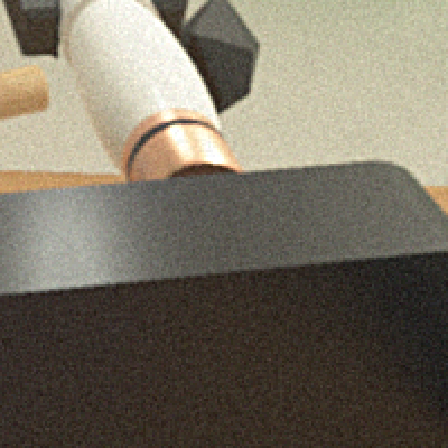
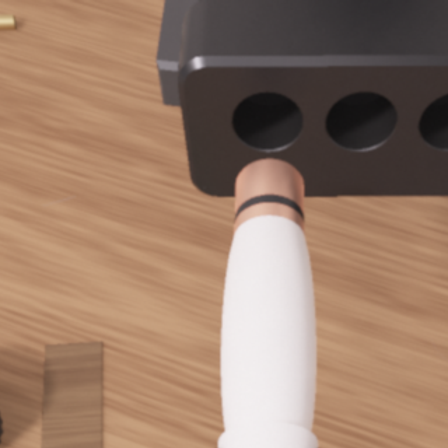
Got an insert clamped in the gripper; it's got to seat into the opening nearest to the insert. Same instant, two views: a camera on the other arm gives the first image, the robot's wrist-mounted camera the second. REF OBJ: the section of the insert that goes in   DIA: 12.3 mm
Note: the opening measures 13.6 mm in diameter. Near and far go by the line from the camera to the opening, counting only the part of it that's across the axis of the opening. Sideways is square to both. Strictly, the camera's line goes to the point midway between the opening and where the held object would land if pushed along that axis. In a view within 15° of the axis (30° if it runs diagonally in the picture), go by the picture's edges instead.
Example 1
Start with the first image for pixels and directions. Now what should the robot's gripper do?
It's lined up and straight, so slide it straight in.
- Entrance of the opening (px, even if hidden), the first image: (245, 288)
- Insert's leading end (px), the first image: (200, 209)
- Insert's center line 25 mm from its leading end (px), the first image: (152, 115)
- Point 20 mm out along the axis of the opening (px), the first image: (196, 193)
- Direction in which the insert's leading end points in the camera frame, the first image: [0.15, 0.52, -0.84]
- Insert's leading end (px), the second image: (269, 183)
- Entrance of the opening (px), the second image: (267, 123)
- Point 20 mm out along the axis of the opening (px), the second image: (266, 200)
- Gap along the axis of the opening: 16.0 mm
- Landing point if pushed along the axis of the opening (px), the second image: (270, 122)
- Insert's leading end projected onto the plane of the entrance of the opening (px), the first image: (240, 288)

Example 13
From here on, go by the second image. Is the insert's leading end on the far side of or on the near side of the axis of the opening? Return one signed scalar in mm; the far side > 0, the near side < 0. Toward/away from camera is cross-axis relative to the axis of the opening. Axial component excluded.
-0.1
